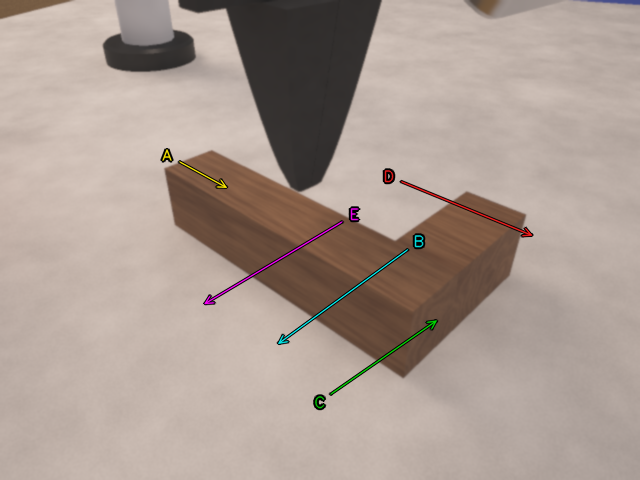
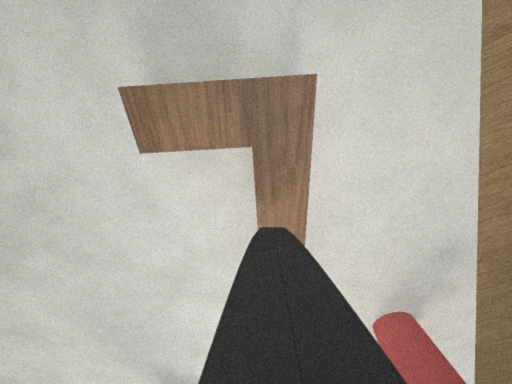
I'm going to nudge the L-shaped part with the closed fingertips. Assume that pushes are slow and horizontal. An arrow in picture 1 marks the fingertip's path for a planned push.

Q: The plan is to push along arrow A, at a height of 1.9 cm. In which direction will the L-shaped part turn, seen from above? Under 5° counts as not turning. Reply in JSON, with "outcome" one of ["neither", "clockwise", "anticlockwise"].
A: {"outcome": "neither"}
